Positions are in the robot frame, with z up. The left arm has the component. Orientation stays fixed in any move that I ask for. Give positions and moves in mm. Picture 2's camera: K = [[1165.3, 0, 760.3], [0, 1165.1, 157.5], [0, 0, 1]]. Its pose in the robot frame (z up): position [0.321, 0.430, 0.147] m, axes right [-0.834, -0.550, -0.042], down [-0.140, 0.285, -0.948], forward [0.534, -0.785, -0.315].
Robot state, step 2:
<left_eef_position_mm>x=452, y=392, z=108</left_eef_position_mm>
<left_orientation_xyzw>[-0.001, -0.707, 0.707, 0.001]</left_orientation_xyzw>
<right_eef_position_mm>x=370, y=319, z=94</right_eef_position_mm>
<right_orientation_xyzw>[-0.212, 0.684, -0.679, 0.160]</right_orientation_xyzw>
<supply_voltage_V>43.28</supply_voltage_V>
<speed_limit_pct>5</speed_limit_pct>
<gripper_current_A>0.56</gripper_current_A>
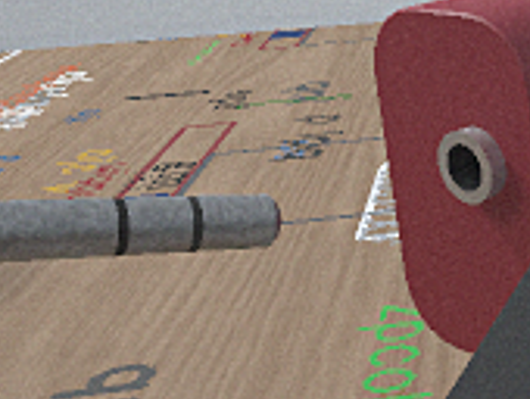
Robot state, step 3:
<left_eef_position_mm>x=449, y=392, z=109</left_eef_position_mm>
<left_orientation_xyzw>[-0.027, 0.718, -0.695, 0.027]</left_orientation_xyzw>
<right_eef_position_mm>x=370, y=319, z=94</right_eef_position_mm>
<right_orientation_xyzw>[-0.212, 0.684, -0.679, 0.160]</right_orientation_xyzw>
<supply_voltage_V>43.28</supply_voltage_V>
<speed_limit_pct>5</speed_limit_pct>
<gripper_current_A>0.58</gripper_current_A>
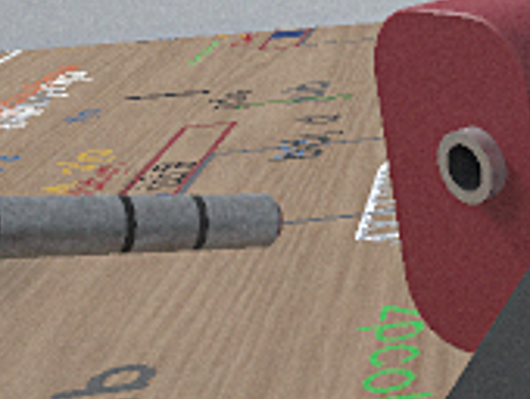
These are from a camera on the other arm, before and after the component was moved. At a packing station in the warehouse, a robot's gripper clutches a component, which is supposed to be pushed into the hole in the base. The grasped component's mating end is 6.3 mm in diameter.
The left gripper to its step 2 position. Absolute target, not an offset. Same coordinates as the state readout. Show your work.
Now at x=449, y=392, z=109
Move by x=3, y=0, z=-1
x: 449 + 3 = 452
y: 392 + 0 = 392
z: 109 - 1 = 108
=> x=452, y=392, z=108
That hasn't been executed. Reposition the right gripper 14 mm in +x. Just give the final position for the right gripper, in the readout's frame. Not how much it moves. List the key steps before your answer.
Now at x=370, y=319, z=94
Move by x=14, y=0, z=0
x: 370 + 14 = 384
y: 319 + 0 = 319
z: 94 + 0 = 94
=> x=384, y=319, z=94
